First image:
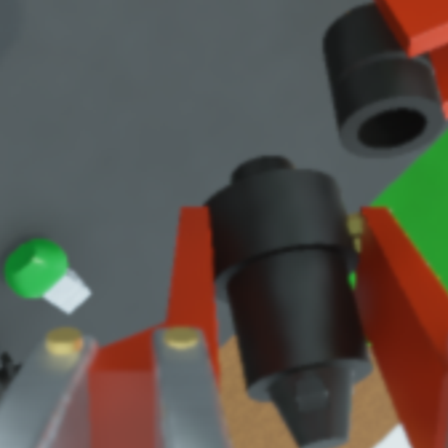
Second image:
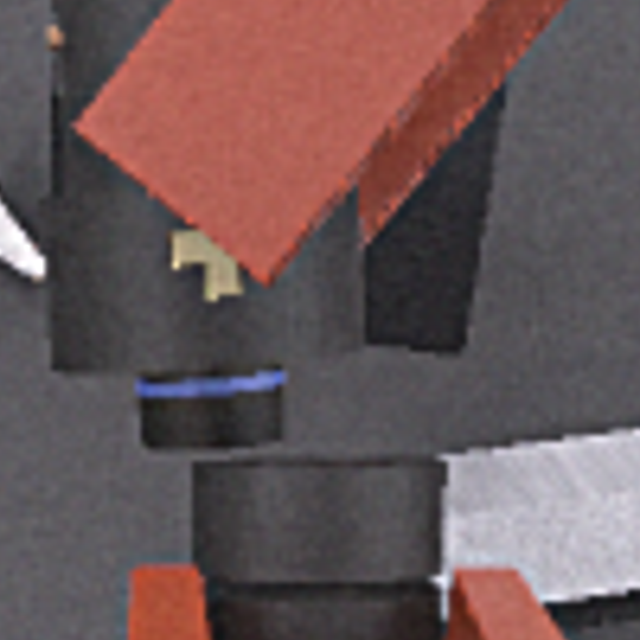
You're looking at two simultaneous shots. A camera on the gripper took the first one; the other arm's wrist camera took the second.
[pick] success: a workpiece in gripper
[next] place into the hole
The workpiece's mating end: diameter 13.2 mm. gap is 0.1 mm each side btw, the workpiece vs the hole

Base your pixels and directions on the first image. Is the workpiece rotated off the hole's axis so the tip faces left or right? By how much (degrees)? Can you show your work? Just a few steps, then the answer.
Tip at (261, 171)
50 mm back along its center line: (317, 414)
If it were straight, that would be at (295, 413)
The difference has a component of 20.1 px right
At about 5.67 px/mm, that's 20.1 / 5.67 = 3.5 mm
Its back end leans asin(3.5 / 50) = 4° that way, so its tip points left
Answer: left, 4 degrees

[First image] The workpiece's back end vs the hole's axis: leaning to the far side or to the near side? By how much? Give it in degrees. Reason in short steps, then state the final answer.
If it were straight, the workpiece would be seen about 58° from end-on
It's seen about 62° from end-on
Its back end leans 62 - 58 = 4° to the far side, so its tip points to the near side
Answer: far side, 4 degrees

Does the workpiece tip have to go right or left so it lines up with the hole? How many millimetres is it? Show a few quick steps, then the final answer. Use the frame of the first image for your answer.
Tip at (261, 171), hole at (392, 129)
Gap along the axis ≈ 0.8 mm
Pushed straight in, it lands at (261, 168)
Its miss has a component of 135.7 px left
Scale that way ≈ 5.16 px/mm
Offset = 135.7 / 5.16 = 26.3 mm
Answer: right, 26.3 mm

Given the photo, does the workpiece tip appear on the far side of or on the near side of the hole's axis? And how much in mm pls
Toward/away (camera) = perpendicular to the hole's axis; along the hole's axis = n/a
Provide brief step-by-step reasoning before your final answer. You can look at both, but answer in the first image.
The first image: tip at (261, 171), hole at (392, 129)
The second image: tip at (214, 443), hole at (317, 461)
Let g be the gap along the axis, d the offset away from the first image's camera, and s the offset to the right in the first image
s ≈ -26.3 mm
In the first image it looks 2.1 mm out along the axis: 0.84 g + 0.54 d + 0.05 s = 2.1
In the second image it looks -9.4 mm across the axis (right is positive): -0.99 d + 0.17 s = -9.4
Solving: g = 0.9 mm, d = 5.0 mm
Answer: far side, 5.0 mm
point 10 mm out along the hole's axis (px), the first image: (401, 173)
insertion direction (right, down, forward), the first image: [-0.09, -0.88, 0.46]
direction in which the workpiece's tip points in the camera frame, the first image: [-0.17, -0.90, 0.41]
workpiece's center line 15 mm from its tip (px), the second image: (203, 276)
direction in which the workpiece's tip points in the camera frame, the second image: [0.08, 0.98, 0.20]
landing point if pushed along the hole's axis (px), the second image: (214, 451)
